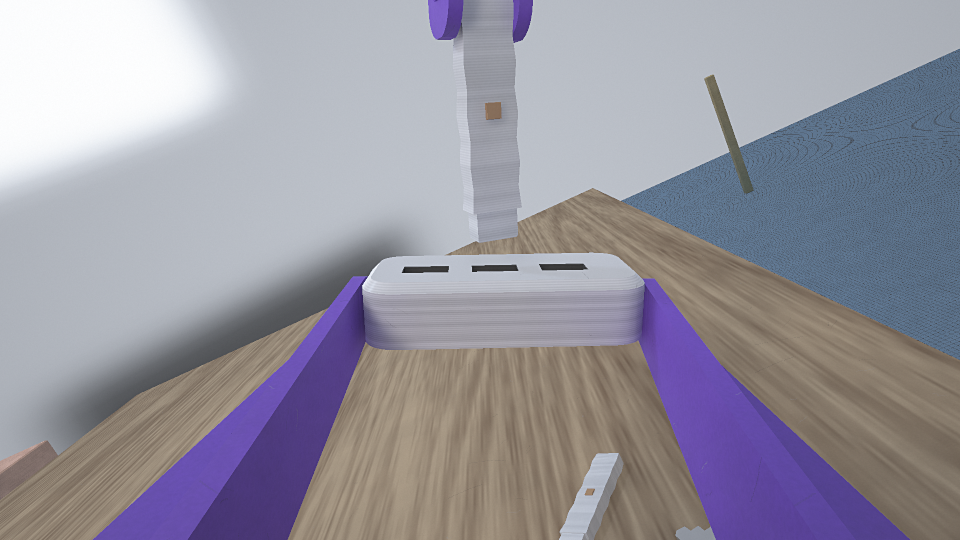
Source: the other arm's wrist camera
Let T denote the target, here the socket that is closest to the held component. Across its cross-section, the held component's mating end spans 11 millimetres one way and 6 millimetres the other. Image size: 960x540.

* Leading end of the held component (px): [493, 237]
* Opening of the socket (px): [494, 268]
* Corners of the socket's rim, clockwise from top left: [472, 265], [515, 264], [517, 270], [472, 271]
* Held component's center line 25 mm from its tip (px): [488, 138]
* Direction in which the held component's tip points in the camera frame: [0.06, 0.95, 0.30]
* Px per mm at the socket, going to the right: 3.9
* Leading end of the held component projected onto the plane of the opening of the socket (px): [494, 264]
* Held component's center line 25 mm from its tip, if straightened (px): [493, 138]
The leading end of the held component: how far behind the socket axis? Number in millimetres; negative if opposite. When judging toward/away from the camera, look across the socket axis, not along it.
4
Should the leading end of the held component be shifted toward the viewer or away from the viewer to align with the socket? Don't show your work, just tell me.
Toward
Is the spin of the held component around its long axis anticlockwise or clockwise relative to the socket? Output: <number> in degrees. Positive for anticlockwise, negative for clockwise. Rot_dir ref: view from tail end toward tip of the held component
21
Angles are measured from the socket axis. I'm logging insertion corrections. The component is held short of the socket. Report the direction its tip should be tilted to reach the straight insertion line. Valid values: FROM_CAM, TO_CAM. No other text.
TO_CAM
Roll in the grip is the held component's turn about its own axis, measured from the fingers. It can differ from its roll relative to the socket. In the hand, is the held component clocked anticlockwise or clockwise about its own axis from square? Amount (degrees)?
Anticlockwise, 2 degrees
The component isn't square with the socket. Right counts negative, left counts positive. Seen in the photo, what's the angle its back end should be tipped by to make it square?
-3°
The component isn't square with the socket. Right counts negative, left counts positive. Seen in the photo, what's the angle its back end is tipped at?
3°
